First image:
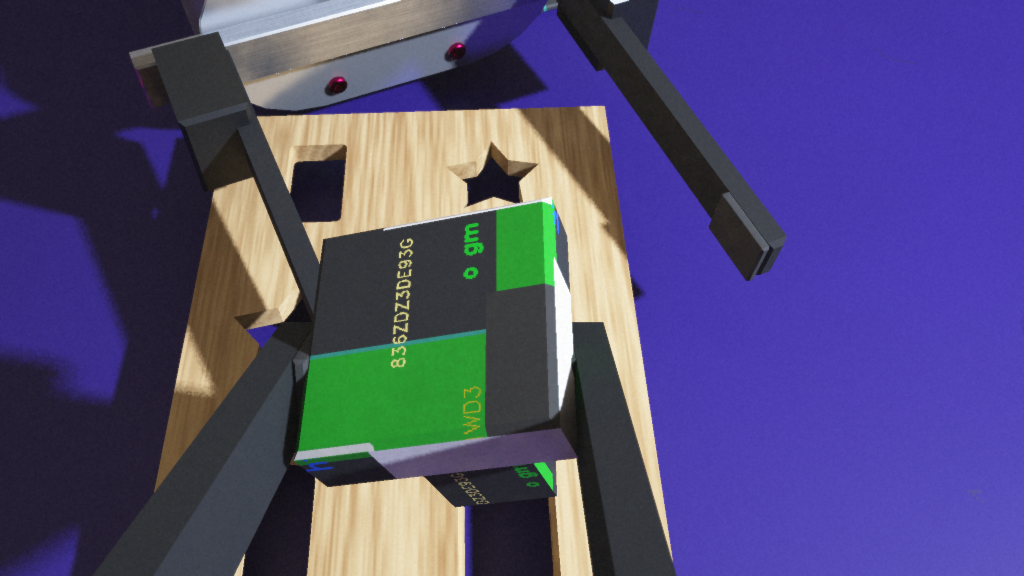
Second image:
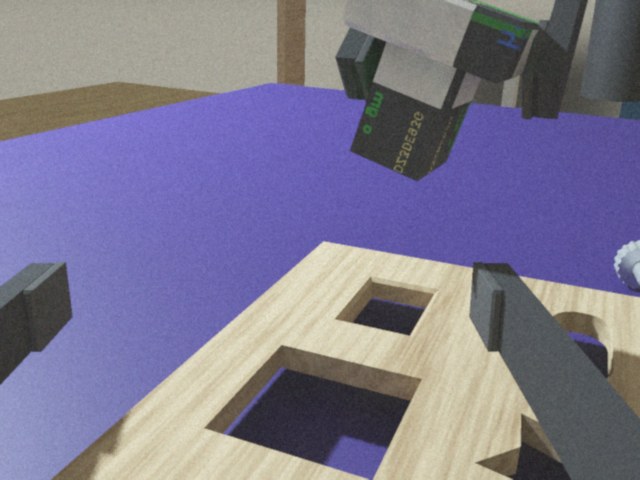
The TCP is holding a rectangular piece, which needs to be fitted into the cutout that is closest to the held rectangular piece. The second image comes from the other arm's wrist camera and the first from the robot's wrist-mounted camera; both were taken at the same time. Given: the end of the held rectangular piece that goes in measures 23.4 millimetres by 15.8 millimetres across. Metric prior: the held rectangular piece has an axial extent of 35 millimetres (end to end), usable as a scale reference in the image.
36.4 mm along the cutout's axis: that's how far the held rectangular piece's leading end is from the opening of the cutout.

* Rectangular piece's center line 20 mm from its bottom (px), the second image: (433, 69)
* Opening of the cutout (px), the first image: (507, 517)
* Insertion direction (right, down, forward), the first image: [0.00, 0.58, 0.81]
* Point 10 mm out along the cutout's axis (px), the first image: (506, 496)
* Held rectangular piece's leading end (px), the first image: (505, 429)

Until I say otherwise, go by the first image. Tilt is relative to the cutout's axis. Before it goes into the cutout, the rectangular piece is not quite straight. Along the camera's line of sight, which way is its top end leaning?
Toward the camera

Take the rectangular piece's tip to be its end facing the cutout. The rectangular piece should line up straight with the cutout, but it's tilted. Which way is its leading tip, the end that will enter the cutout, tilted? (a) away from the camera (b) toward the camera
a
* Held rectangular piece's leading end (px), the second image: (400, 156)
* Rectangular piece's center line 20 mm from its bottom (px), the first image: (463, 372)

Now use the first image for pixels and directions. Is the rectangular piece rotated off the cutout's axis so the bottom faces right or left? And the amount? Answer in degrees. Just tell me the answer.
16° right
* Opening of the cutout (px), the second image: (389, 303)
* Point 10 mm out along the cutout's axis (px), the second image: (392, 265)
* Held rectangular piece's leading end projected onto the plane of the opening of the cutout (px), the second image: (390, 303)

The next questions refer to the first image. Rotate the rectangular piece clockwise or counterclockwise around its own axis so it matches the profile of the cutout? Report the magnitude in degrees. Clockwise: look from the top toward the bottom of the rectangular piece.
3° counterclockwise
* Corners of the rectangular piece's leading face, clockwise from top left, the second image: (349, 151), (386, 135), (446, 161), (417, 181)
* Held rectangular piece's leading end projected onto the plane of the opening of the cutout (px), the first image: (506, 517)
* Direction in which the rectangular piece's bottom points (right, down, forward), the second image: [-0.29, 0.86, 0.42]
